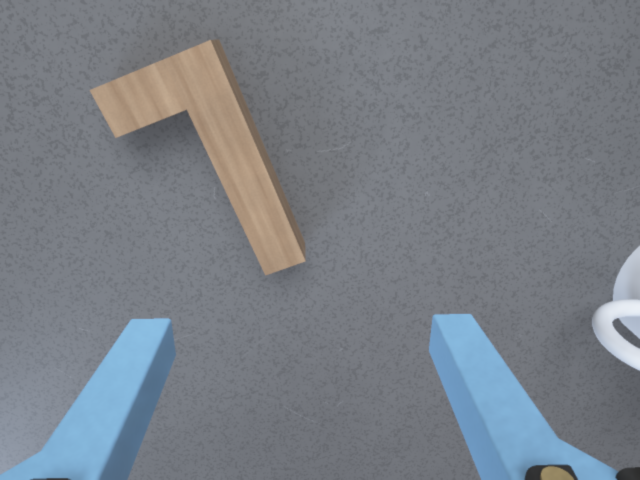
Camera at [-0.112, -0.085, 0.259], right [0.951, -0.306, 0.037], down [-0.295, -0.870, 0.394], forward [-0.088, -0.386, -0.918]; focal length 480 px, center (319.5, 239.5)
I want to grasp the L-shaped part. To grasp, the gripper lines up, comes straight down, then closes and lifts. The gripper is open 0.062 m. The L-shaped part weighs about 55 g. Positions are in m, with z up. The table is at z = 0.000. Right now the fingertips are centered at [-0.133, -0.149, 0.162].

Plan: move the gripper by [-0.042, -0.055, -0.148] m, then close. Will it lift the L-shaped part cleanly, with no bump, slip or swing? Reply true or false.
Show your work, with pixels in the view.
Open fingertips: [209, 284] and [316, 283]
Their height above the table: 0.014 m
Way in: clear.
Between the pads: nothing. They close 0.006 m to the side of it.
Answer: false

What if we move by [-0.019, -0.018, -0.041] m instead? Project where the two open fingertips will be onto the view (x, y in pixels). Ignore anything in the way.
[173, 325] and [357, 322]

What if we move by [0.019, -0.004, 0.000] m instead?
[252, 330] and [508, 326]

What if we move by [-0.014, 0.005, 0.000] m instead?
[111, 338] and [371, 333]

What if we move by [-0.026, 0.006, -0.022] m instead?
[99, 301] and [320, 298]
